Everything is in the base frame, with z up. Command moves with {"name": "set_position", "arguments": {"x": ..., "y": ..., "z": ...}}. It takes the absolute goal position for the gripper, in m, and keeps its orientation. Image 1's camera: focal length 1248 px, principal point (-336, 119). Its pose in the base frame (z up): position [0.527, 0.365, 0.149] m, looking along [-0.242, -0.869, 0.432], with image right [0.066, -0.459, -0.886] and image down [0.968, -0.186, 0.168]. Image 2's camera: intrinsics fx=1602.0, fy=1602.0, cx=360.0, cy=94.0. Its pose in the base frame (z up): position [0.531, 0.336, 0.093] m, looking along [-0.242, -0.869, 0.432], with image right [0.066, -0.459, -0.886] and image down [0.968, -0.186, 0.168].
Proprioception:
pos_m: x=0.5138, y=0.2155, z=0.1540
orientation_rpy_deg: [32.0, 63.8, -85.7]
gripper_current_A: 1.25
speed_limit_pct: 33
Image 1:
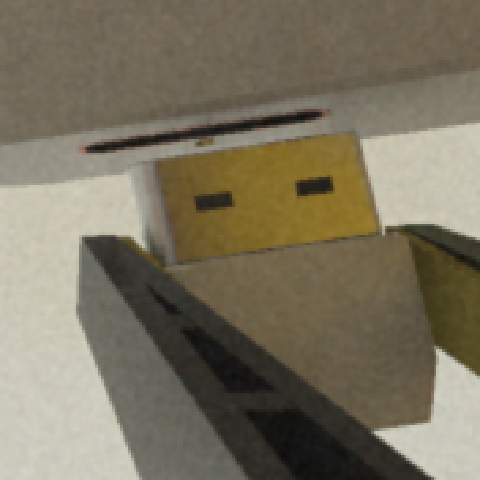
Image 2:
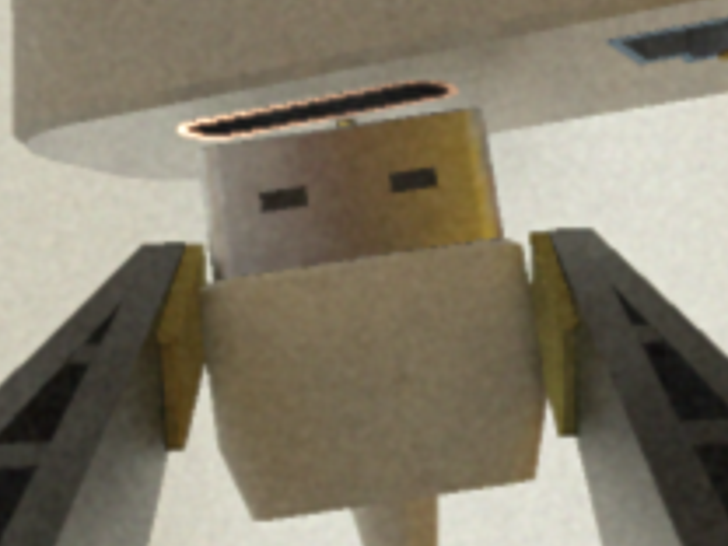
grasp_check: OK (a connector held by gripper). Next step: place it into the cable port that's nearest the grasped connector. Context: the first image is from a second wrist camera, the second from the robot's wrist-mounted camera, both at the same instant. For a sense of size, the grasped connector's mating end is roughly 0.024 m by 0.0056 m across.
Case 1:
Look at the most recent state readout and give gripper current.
1.25 A
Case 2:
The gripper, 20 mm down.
{"name": "set_position", "arguments": {"x": 0.5138, "y": 0.2155, "z": 0.1340}}
